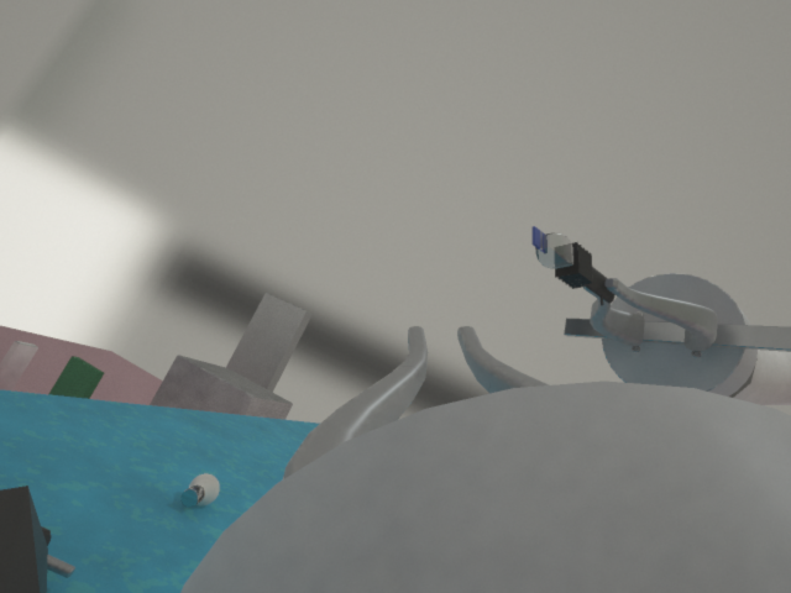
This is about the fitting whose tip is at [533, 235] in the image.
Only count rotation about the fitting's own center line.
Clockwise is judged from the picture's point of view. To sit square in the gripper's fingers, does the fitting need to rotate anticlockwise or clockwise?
clockwise

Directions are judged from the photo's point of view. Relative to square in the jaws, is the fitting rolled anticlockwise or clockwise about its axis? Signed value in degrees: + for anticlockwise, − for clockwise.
9.6
